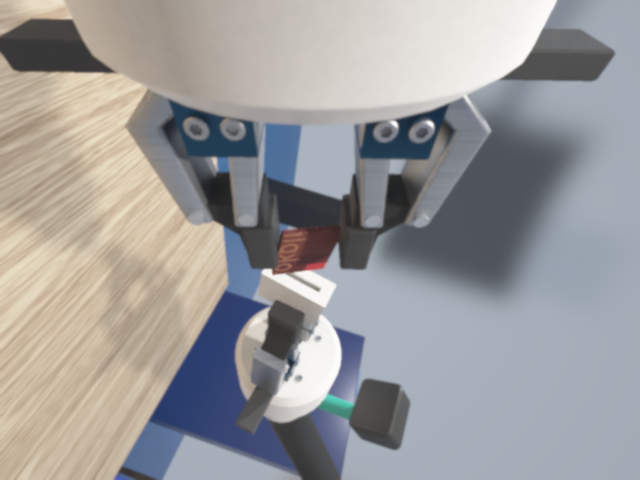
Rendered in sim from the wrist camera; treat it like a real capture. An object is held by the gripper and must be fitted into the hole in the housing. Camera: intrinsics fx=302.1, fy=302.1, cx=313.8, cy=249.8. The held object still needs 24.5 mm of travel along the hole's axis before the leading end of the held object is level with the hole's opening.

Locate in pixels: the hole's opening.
(299, 279)

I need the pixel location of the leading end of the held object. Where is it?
(298, 270)

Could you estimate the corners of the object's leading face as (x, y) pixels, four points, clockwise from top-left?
(271, 271), (322, 265), (323, 269), (272, 275)

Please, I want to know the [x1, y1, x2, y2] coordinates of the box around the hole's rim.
[278, 266, 320, 291]

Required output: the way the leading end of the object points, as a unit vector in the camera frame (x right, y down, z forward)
[-0.23, 0.52, 0.82]

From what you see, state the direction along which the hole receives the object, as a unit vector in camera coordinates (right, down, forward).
[-0.22, 0.60, 0.77]

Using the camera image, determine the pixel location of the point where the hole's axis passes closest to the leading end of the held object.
(309, 252)

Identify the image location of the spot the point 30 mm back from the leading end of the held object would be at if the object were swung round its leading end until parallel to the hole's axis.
(312, 226)

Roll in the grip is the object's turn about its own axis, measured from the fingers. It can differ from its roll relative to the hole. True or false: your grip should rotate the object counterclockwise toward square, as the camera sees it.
False

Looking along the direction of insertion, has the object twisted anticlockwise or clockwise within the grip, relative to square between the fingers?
anticlockwise

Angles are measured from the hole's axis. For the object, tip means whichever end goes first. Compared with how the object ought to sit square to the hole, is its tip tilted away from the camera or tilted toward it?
Away from the camera

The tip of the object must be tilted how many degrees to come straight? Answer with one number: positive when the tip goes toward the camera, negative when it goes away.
+5°

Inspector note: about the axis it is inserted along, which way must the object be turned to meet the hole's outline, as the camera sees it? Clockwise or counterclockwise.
clockwise

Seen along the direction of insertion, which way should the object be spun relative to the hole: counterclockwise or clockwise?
It should be spun clockwise.

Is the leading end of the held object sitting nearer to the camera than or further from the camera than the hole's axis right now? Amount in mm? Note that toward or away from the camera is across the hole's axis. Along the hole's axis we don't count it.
Nearer, 12.0 mm

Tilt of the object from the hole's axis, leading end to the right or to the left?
Left

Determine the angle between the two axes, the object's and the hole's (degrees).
5°
